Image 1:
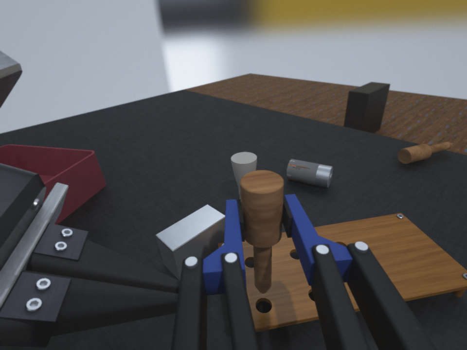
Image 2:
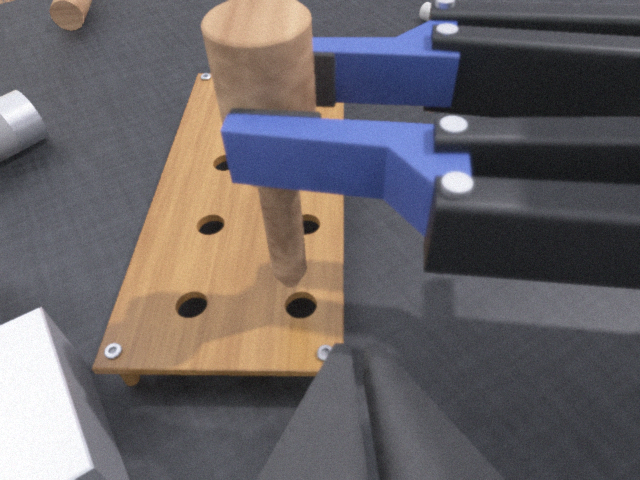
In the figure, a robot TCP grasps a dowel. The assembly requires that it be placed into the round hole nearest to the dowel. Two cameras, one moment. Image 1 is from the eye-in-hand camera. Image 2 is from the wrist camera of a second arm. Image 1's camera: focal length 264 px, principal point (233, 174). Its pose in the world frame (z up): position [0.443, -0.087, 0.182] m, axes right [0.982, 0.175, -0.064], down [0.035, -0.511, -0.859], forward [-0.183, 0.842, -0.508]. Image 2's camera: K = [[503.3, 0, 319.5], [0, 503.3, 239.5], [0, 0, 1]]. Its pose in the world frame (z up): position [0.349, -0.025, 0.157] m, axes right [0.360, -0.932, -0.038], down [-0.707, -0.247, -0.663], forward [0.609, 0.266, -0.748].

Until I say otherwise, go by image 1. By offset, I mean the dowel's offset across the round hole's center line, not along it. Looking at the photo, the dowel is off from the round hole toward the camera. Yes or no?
No
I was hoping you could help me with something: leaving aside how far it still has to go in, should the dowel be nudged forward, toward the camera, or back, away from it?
forward
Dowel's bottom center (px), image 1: (263, 289)
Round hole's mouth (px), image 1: (263, 305)
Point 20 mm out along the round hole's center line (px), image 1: (263, 285)
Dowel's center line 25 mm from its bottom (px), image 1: (262, 263)
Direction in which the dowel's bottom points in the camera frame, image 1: [0.06, 0.86, 0.51]
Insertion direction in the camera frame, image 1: [0.06, 0.86, 0.51]
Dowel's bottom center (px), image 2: (291, 280)
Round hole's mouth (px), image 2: (300, 304)
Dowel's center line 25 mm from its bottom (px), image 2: (283, 226)
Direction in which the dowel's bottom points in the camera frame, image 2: [0.04, 0.66, 0.75]
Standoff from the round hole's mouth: 13 mm
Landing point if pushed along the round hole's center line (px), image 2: (294, 304)
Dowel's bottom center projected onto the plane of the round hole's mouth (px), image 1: (263, 302)
